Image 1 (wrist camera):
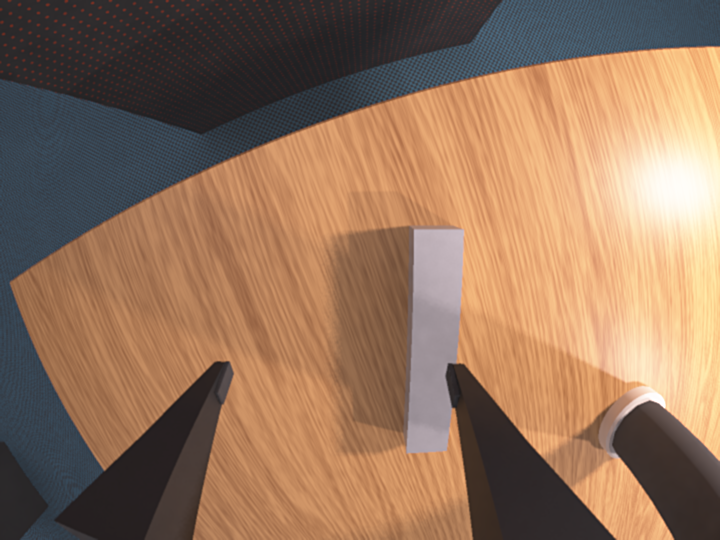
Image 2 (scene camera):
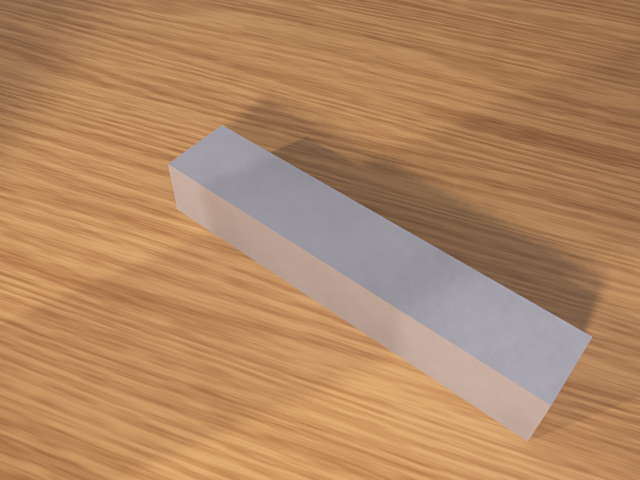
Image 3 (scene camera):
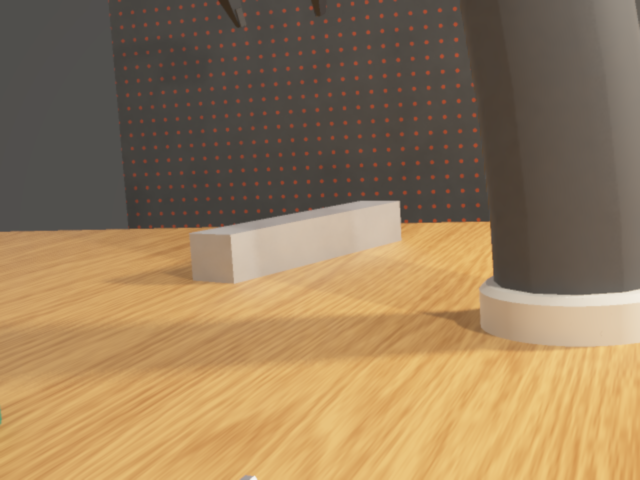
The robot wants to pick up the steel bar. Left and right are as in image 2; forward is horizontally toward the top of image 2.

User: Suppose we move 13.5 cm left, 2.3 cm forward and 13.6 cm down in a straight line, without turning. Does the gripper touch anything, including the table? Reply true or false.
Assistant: false
